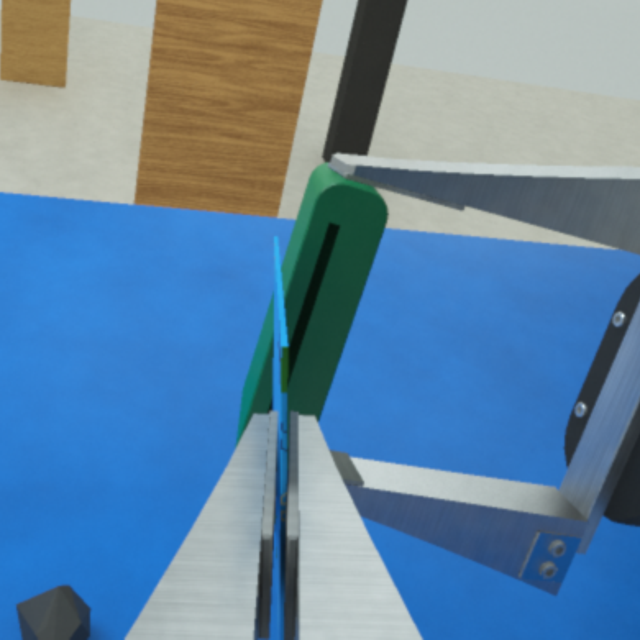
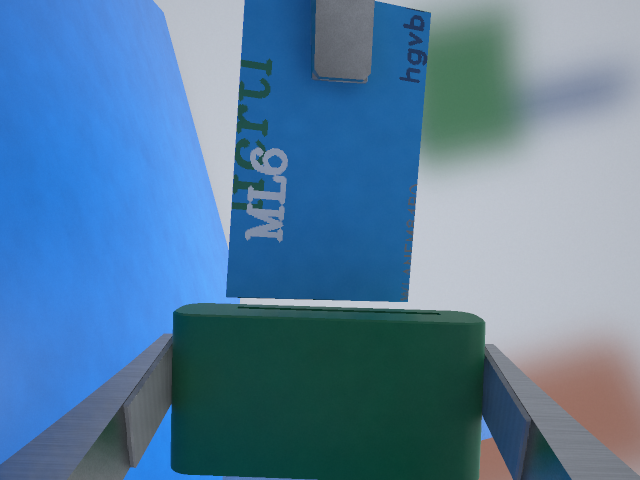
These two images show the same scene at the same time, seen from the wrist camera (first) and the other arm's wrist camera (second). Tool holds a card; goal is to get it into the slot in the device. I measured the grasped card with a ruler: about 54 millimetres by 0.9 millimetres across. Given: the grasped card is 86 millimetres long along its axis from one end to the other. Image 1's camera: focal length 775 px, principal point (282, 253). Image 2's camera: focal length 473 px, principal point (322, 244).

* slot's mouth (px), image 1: (300, 328)
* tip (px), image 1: (275, 343)
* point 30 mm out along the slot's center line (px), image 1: (304, 374)
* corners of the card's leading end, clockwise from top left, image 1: (273, 242), (277, 242), (276, 439), (273, 439)
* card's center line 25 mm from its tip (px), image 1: (276, 378)
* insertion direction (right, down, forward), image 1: [0.00, -0.23, 0.97]
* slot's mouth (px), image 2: (338, 310)
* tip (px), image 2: (321, 299)
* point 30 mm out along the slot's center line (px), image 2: (341, 201)
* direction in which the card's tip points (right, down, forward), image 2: [-0.07, 1.00, 0.04]
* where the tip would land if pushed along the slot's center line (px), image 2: (321, 307)
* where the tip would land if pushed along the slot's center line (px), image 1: (275, 340)
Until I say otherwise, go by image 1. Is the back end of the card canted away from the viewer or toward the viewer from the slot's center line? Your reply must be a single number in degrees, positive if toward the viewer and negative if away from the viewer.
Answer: 2.2
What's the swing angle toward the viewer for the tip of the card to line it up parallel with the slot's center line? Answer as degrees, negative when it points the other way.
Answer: 2.2
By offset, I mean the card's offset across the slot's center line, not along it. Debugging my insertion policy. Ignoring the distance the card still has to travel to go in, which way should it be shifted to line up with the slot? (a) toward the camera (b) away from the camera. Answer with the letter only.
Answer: a
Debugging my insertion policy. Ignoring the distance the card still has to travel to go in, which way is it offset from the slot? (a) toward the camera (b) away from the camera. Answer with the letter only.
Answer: b
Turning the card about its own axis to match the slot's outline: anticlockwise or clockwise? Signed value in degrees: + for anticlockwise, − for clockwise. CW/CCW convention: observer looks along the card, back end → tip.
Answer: -16.7
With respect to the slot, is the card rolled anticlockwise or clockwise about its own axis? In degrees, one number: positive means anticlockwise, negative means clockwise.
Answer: 16.7
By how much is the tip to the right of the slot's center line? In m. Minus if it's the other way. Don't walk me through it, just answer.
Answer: -0.006
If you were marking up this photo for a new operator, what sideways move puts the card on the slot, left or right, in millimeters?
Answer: Right, 6 mm
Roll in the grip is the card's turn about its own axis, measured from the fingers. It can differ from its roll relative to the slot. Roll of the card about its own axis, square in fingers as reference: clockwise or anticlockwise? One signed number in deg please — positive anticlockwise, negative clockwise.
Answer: 1.5
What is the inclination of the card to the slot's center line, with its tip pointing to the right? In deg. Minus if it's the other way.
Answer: -1.2
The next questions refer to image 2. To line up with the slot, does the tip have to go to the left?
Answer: no
